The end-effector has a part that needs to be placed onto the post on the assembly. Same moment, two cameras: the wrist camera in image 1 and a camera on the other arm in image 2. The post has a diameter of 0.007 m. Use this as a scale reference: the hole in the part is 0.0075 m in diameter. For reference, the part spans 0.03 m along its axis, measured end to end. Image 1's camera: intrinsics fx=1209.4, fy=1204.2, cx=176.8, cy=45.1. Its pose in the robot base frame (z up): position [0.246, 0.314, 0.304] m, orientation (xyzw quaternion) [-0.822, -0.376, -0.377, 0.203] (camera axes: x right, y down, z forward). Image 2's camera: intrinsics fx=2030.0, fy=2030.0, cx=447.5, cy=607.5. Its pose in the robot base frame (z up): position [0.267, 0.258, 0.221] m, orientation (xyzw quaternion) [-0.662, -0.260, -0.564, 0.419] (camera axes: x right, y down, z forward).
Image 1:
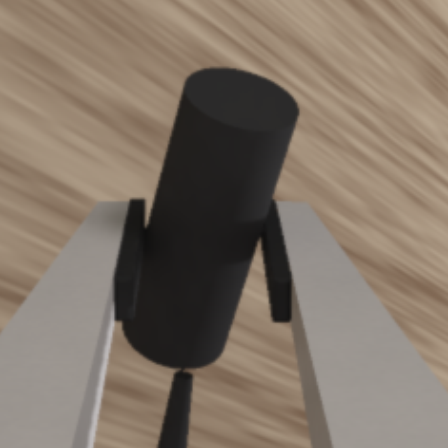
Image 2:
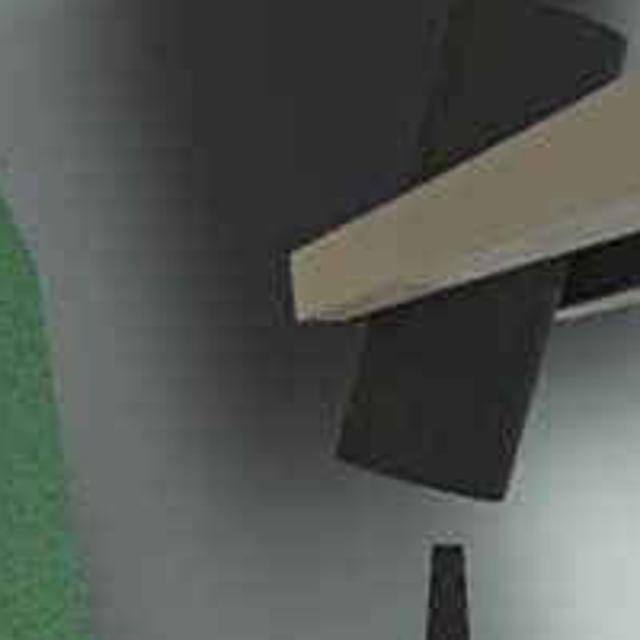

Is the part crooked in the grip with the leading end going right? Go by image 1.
no

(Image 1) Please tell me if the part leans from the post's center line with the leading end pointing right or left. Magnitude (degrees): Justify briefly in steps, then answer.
Leading end at (173, 333)
30 mm back along its center line: (241, 98)
If it were straight, that would be at (215, 61)
The difference has a component of 31.2 px right
At about 10.05 px/mm, that's 31.2 / 10.05 = 3.1 mm
Its tail end leans asin(3.1 / 30) = 6° that way, so its leading end points left
So: left, 6 degrees

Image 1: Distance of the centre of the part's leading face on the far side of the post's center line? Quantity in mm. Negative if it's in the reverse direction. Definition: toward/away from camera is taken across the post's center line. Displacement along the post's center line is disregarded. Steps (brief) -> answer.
Image 1: leading end at (173, 333), post at (183, 374)
Image 2: leading end at (419, 481), post at (447, 545)
Let g be the gap along the axis, d the offset away from image 1's camera, and s the offset to the right in image 1
s ≈ -1.8 mm
In image 1 it looks 4.1 mm out along the axis: 0.91 g + 0.41 d = 4.1
In image 2 it looks -1.9 mm across the axis (right is positive): -0.56 d + 0.83 s = -1.9
Solving: g = 4.2 mm, d = 0.7 mm
So: 0.7

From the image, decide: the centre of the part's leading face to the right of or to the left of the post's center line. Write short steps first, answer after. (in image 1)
Leading end at (173, 333), post at (183, 374)
Gap along the axis ≈ 4.2 mm
Pushed straight on, it lands at (167, 369)
Its miss has a component of 16.7 px left
Scale that way ≈ 9.31 px/mm
Offset = 16.7 / 9.31 = 1.8 mm
So: left

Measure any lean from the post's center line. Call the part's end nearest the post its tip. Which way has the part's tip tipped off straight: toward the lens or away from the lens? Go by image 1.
Away from the lens, by 18°.
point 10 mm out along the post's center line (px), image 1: (197, 286)
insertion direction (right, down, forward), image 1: [-0.15, 0.98, 0.16]
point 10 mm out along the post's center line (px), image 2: (447, 393)
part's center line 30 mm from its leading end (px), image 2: (540, 21)
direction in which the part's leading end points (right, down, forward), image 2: [-0.26, 0.96, 0.11]
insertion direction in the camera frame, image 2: [0.00, 1.00, -0.10]
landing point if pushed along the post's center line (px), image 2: (419, 544)

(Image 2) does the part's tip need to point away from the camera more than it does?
no

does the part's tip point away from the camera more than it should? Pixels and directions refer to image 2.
yes
